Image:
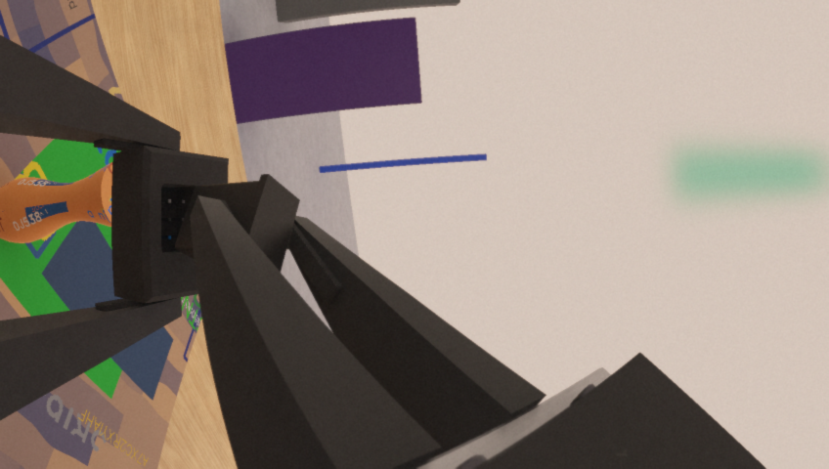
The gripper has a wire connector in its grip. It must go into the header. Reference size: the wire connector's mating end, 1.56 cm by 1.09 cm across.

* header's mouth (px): [180, 219]
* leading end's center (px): [200, 225]
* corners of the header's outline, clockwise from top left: [161, 182], [198, 185], [199, 252], [161, 255]
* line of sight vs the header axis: 38°
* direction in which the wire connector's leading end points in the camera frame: [-0.93, -0.01, 0.38]
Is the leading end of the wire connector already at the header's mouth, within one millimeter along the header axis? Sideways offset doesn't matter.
no
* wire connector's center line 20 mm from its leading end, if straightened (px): [264, 225]
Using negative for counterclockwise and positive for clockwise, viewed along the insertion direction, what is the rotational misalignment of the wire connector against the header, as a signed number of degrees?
+24°
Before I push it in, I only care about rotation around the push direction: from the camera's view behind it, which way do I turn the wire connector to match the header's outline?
Counterclockwise
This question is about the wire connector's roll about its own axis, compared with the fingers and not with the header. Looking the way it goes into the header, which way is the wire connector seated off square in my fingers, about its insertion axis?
Clockwise
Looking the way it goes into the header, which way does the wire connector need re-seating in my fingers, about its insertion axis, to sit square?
Counterclockwise
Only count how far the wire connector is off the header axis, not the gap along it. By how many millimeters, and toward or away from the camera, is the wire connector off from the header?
2 mm away from the camera.
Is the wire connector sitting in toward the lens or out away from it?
out
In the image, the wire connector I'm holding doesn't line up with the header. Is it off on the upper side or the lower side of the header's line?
lower
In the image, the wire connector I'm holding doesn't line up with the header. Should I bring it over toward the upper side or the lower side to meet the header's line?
upper
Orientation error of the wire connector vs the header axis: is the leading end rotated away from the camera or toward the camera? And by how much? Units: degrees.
away, 1°
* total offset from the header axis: 3 mm
